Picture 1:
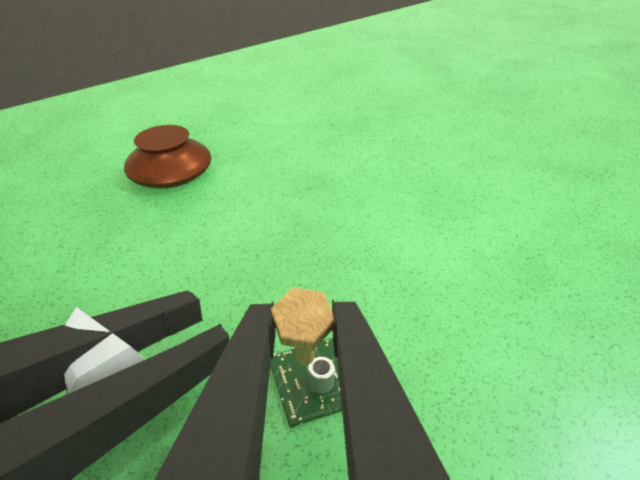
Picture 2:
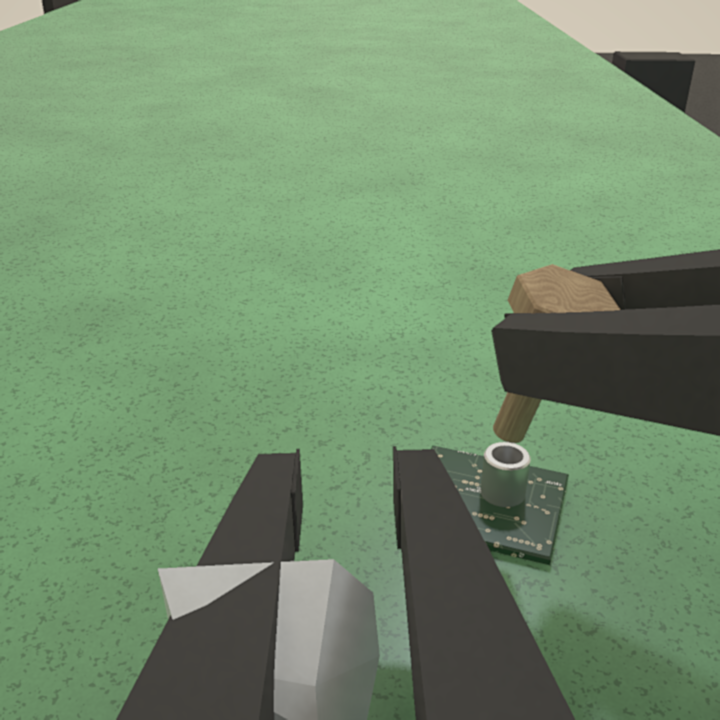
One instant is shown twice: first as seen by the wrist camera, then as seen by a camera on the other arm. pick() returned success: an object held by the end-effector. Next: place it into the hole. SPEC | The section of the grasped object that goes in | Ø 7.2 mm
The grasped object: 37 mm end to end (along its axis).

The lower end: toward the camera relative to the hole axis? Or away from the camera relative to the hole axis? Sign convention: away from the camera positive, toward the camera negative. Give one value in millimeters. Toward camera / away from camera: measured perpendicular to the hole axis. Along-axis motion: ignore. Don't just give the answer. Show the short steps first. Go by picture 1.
Picture 1: lower end at (305, 356), hole at (321, 367)
Picture 2: lower end at (508, 431), hole at (507, 454)
Let g be the gap along the axis, d the offset away from picture 1's camera, and s the offset to the right in picture 1
s ≈ -6.3 mm
In picture 1 it looks 4.1 mm out along the axis: 0.56 g + 0.83 d + 0.02 s = 4.1
In picture 2 it looks 5.0 mm out along the axis: 0.81 g + 0.23 d + 0.54 s = 5.0
Solving: g = 11.0 mm, d = -2.4 mm
Answer: -2.4
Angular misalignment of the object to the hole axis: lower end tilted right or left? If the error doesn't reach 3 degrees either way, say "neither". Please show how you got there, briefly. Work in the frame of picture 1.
Lower end at (305, 356)
30 mm back along its center line: (303, 323)
If it were straight, that would be at (302, 305)
The difference has a component of 0.2 px right
At about 2.91 px/mm, that's 0.2 / 2.91 = 0.1 mm
Its upper end leans asin(0.1 / 30) = 0° that way
Answer: neither
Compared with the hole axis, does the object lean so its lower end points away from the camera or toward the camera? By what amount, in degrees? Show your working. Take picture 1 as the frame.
If it were straight, the object would be seen about 35° from end-on
It's seen about 21° from end-on
Its upper end leans 35 - 21 = 14° toward the camera, so its lower end points away from the camera
Answer: 14 degrees away
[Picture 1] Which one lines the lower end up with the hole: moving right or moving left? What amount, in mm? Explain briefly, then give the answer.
Lower end at (305, 356), hole at (321, 367)
Gap along the axis ≈ 11.0 mm
Pushed straight in, it lands at (306, 372)
Its miss has a component of 15.3 px left
Scale that way ≈ 2.43 px/mm
Offset = 15.3 / 2.43 = 6.3 mm
Answer: 6.3 mm right
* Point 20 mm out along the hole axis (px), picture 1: (320, 336)
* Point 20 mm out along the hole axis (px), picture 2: (516, 381)
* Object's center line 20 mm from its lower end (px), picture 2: (539, 362)
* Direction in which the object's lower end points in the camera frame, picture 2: [-0.21, 0.77, 0.61]
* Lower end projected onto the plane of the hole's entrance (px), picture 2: (503, 471)
